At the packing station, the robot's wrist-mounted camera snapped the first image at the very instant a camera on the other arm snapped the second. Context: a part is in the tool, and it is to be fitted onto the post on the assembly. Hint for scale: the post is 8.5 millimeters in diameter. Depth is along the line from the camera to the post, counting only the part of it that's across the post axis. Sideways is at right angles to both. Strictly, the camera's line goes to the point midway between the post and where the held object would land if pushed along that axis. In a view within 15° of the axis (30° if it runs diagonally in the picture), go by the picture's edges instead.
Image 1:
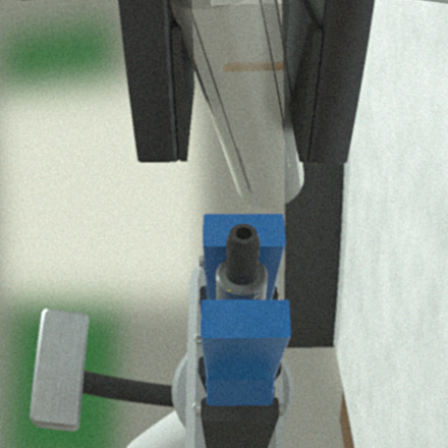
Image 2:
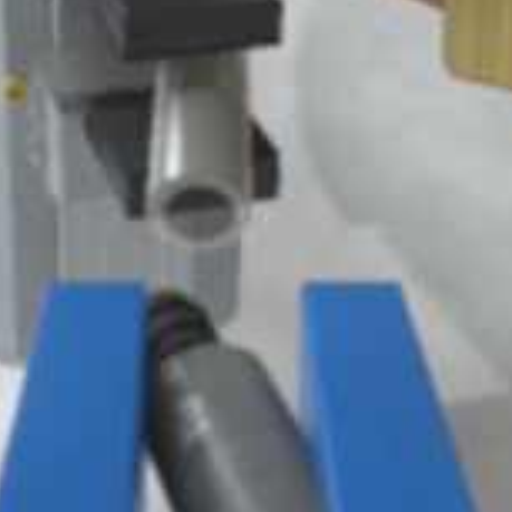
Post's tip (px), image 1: [243, 233]
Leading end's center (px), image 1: [269, 179]
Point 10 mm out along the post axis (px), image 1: [244, 202]
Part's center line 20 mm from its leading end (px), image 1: [252, 109]
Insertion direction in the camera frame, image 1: [0.00, 0.70, 0.71]
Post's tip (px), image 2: [163, 317]
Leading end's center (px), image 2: [199, 213]
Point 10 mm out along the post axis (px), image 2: [139, 267]
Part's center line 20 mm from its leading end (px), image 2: [202, 113]
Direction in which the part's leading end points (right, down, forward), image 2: [-0.03, 0.48, -0.88]
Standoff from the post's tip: 26.0 mm
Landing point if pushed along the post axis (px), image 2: [267, 331]
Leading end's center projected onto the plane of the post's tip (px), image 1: [262, 269]
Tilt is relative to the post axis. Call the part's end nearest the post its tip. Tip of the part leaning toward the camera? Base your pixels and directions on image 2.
No
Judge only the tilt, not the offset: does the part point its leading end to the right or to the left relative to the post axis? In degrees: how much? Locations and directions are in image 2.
21° left
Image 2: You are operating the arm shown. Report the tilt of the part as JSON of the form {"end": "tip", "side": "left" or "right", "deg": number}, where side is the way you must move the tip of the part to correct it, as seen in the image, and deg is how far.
{"end": "tip", "side": "right", "deg": 21}
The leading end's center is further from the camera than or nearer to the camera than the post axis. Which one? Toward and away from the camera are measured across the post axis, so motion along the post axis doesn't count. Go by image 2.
Further
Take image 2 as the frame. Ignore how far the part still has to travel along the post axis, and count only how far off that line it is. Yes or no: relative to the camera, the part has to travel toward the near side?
Yes
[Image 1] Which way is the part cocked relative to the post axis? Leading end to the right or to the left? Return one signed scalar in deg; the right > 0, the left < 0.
+10
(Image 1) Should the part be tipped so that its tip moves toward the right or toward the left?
Its tip should move toward the left.
